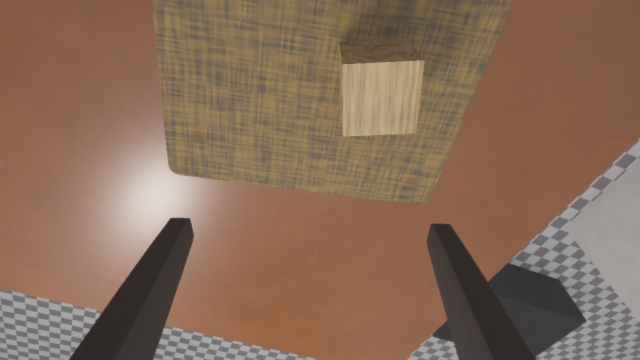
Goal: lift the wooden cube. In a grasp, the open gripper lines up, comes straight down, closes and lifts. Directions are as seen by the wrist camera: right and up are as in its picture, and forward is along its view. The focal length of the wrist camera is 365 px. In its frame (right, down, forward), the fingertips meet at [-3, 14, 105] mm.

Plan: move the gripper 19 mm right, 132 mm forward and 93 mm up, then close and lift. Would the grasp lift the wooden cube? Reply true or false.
false

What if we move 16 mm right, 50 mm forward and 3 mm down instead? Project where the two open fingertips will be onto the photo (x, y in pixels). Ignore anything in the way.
[270, 218] and [429, 222]

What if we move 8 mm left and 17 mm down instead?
[163, 287] and [400, 292]

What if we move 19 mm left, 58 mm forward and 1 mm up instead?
[196, 206] and [348, 210]

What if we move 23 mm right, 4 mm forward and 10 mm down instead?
[275, 258] and [503, 263]
